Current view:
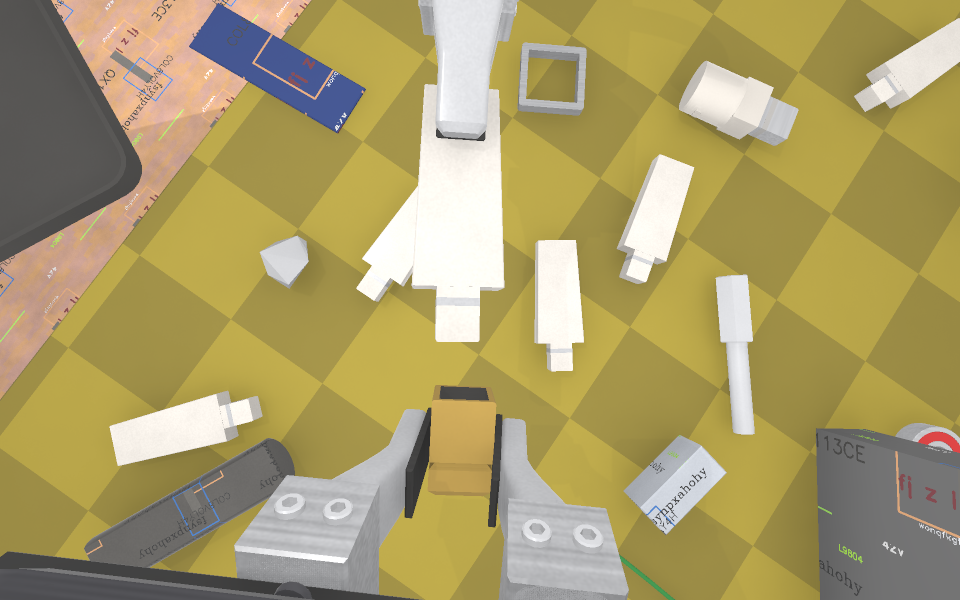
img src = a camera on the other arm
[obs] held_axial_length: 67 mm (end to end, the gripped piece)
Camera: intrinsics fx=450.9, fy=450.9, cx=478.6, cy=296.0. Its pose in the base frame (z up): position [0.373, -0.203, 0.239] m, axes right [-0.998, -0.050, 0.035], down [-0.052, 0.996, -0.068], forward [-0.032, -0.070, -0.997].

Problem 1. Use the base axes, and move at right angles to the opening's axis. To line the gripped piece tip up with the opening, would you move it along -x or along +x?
-x
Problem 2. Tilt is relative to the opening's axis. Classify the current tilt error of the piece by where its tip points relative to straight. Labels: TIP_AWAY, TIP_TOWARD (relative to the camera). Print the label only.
TIP_TOWARD
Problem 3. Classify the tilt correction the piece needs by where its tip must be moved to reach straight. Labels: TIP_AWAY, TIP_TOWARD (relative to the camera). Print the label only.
TIP_AWAY
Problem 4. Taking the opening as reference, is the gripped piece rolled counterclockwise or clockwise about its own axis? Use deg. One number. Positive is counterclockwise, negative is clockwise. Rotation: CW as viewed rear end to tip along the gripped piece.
4
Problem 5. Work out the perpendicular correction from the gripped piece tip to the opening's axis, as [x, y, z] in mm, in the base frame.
[-2.7, 0.6, 4.7]
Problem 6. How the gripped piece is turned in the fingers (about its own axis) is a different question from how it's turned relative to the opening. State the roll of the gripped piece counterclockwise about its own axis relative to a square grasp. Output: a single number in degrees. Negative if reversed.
4
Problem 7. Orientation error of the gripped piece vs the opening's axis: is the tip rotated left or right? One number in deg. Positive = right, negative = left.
2
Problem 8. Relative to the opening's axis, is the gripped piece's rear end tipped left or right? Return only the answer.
left
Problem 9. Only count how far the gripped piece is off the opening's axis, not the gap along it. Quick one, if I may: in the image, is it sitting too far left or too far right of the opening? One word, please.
left
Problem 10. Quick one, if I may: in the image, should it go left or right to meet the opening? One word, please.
right
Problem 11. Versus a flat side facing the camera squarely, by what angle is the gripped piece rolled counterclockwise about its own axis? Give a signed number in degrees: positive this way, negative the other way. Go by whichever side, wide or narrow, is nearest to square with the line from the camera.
4
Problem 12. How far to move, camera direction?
4.7 mm toward the camera.
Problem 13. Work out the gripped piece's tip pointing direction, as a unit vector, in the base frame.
[-0.03, 1.00, -0.01]
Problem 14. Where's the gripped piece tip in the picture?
(456, 341)
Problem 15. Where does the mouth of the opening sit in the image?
(463, 393)
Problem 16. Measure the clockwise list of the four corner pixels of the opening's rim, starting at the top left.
(440, 386), (485, 387), (489, 400), (439, 398)
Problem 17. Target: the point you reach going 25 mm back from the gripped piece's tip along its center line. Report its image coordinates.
(458, 247)
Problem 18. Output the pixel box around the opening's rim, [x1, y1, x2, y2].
[439, 386, 489, 400]
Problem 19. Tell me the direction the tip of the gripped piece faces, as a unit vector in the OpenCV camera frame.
[-0.02, 1.00, -0.06]
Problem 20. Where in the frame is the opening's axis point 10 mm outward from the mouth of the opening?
(465, 354)
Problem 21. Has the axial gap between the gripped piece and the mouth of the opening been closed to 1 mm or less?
no
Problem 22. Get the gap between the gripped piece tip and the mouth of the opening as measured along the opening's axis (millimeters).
12.5
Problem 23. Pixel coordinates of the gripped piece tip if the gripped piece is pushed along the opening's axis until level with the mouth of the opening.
(453, 387)
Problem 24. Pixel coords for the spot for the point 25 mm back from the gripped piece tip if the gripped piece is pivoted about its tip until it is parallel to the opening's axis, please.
(461, 246)
